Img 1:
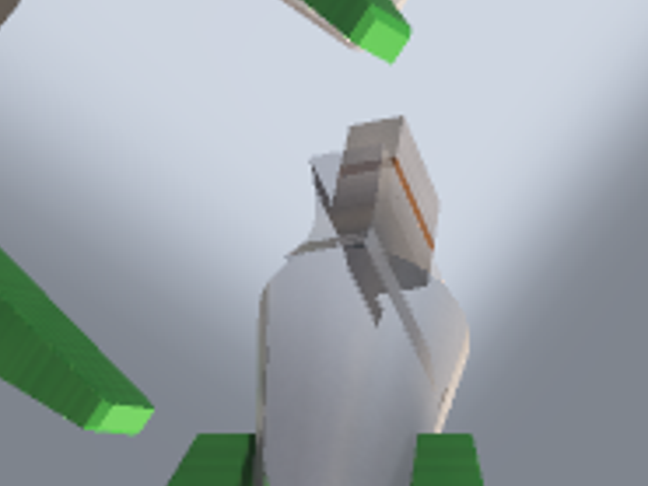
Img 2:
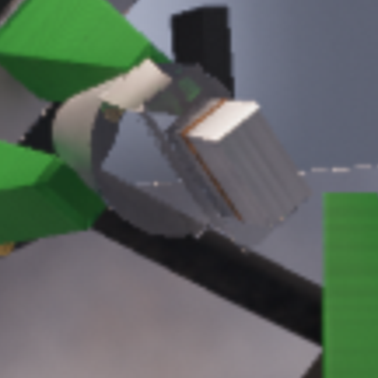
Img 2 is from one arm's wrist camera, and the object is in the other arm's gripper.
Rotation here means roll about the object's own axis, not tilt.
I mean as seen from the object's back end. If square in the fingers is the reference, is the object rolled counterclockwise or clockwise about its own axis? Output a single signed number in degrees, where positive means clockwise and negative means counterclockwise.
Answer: -13
